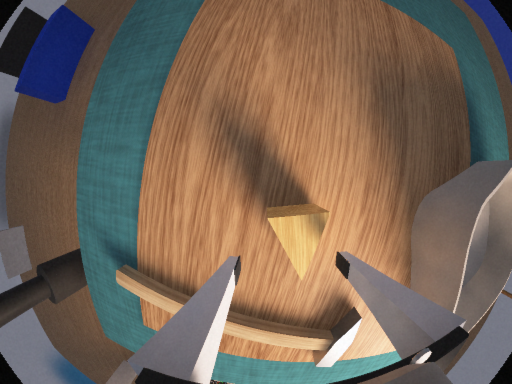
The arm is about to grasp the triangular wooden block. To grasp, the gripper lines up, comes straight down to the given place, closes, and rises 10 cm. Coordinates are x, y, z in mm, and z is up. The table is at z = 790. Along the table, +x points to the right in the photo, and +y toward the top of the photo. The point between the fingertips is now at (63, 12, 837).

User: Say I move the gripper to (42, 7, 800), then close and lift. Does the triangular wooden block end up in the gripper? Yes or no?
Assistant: No

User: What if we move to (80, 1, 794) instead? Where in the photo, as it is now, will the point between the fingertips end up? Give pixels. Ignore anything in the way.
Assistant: (302, 251)

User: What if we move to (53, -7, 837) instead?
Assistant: (271, 286)

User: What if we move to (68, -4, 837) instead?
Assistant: (294, 282)

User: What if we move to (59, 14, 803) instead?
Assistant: (279, 240)
